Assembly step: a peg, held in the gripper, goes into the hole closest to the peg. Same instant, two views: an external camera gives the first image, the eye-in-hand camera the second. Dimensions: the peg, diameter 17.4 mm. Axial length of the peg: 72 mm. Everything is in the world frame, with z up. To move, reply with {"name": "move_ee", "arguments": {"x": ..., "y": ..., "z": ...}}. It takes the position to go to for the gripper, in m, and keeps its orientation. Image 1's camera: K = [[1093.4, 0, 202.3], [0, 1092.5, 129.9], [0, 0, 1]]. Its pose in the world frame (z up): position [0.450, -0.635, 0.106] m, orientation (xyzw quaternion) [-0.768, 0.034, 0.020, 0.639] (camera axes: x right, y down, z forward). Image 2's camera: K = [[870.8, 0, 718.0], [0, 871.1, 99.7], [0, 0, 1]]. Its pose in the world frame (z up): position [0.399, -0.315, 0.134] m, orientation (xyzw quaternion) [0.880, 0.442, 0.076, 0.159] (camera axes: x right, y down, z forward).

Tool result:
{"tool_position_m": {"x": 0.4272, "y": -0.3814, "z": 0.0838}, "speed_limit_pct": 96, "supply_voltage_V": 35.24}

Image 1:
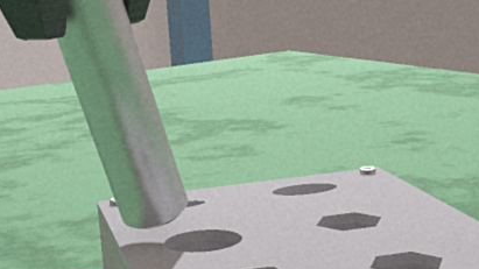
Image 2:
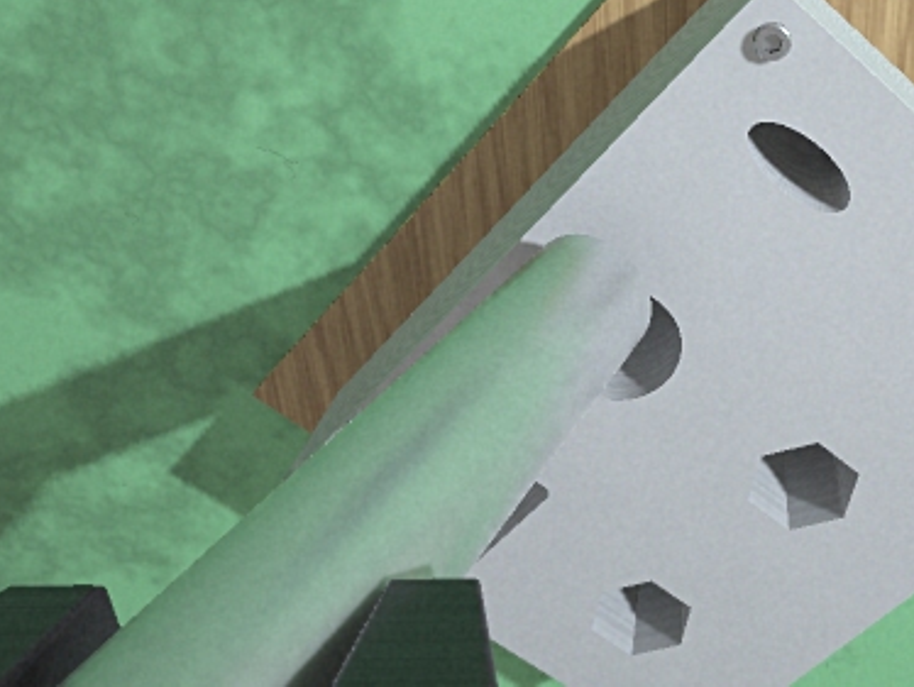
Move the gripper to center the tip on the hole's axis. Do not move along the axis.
{"name": "move_ee", "arguments": {"x": 0.4384, "y": -0.3882, "z": 0.0838}}
